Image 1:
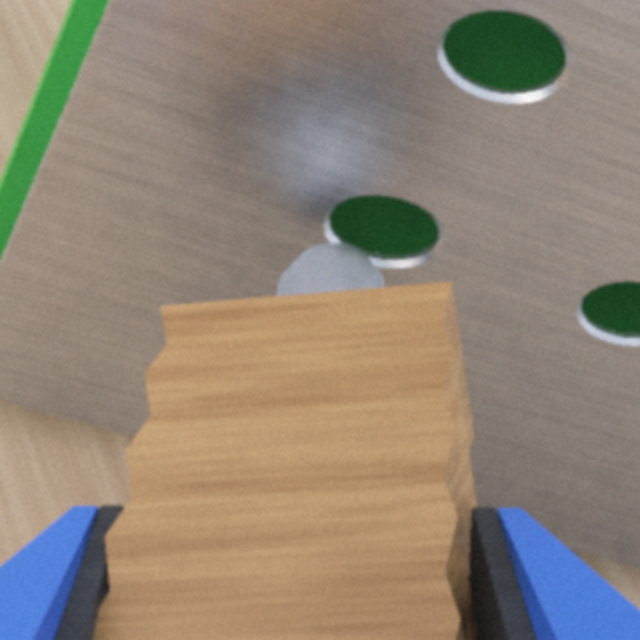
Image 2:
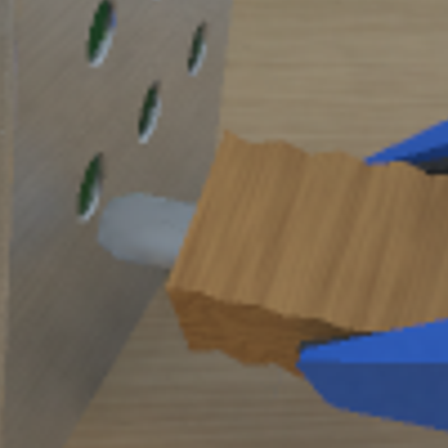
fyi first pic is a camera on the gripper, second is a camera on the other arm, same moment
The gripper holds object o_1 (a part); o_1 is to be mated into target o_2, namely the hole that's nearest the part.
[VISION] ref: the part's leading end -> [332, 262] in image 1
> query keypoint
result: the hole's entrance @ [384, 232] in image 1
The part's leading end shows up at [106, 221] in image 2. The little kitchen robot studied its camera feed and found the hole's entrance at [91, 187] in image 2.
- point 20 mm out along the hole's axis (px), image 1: [391, 352]
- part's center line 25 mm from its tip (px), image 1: [319, 411]
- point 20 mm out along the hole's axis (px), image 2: [197, 208]
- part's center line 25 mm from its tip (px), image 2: [238, 249]
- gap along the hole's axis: 5.0 mm
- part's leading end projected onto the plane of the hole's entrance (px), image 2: [80, 215]
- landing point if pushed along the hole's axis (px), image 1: [332, 234]

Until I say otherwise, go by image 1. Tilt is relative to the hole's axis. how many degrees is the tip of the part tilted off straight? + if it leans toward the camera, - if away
-5°

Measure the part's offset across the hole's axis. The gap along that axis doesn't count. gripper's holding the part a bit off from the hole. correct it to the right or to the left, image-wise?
to the right

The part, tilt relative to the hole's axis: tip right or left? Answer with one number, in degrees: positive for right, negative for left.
+4

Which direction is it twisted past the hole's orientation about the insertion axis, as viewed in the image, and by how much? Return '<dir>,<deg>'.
counterclockwise,35

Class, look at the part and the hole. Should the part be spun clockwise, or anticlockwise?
clockwise

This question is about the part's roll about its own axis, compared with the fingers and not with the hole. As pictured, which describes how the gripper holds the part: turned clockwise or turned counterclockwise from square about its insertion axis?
It's held turned counterclockwise from square.

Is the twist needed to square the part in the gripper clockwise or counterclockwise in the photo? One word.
clockwise

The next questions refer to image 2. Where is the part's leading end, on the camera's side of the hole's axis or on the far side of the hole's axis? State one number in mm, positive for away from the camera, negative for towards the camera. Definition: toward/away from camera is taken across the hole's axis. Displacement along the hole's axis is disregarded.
-3.8

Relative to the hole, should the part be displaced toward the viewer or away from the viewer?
Away from the viewer
